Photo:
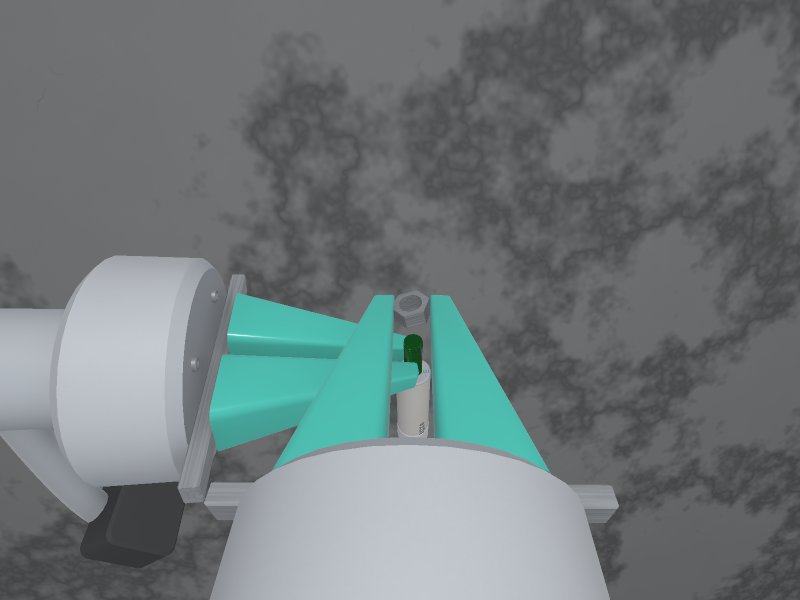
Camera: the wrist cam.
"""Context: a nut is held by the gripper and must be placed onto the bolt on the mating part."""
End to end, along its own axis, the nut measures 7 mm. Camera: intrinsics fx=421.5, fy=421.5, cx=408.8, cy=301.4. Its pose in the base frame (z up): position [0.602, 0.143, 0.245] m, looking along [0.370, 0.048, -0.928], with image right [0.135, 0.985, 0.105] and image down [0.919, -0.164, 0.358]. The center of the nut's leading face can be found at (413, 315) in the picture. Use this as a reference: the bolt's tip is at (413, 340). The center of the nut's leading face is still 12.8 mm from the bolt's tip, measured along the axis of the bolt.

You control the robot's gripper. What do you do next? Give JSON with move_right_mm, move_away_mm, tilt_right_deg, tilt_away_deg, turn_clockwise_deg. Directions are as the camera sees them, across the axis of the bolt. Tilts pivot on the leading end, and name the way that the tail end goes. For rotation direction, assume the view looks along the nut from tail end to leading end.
{"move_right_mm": -0.1, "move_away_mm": -1.3, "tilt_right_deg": 10, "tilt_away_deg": 1, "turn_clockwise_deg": 0}
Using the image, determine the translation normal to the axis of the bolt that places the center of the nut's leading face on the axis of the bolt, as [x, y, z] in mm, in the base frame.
[0.4, -0.3, 1.2]
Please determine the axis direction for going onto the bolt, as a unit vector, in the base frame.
[0.93, -0.09, -0.36]
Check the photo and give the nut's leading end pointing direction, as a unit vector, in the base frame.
[0.93, 0.09, -0.35]
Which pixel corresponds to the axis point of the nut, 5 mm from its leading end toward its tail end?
(411, 306)
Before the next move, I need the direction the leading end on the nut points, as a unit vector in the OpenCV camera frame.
[0.18, 0.72, 0.67]
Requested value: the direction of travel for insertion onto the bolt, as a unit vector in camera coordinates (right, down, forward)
[0.00, 0.74, 0.67]
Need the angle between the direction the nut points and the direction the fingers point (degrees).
89
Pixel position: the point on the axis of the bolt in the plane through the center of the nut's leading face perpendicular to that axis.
(413, 318)
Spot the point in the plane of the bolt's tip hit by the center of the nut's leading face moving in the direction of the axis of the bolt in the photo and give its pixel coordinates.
(413, 338)
